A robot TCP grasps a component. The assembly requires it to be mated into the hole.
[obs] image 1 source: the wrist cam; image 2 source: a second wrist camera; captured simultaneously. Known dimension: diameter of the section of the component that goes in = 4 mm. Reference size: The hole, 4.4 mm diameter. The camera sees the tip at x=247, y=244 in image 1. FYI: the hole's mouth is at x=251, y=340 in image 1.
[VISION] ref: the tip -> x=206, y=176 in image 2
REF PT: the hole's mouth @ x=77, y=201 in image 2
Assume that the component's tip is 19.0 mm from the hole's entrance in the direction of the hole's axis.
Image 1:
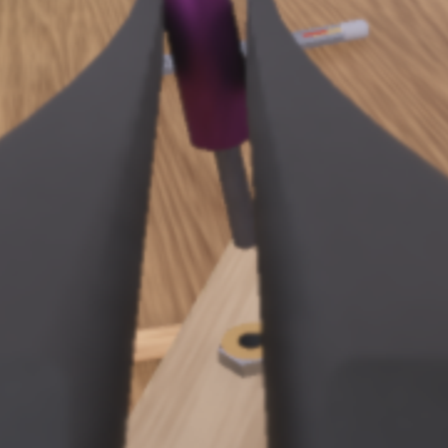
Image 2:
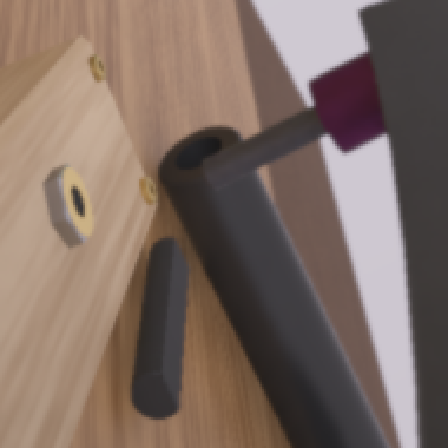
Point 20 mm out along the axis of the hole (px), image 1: x=244, y=222
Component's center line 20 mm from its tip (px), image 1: x=221, y=120
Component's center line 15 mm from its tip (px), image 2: x=307, y=126
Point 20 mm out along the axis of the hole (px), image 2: x=211, y=150
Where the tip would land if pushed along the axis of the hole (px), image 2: x=75, y=225
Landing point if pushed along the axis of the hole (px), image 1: x=254, y=358
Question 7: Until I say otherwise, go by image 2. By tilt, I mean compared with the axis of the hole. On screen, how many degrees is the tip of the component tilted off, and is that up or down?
5°, down
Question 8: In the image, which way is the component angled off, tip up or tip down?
Tip down
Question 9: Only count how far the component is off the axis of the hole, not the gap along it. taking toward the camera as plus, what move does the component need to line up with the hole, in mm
-3.5 mm
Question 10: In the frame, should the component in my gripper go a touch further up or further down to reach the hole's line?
up
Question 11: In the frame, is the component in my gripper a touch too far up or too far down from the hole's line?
down
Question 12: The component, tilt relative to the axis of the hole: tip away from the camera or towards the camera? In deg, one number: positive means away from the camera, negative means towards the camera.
+6
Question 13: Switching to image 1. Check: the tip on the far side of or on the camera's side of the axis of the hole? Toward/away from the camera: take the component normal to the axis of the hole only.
Camera's side
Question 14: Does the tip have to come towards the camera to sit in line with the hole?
No
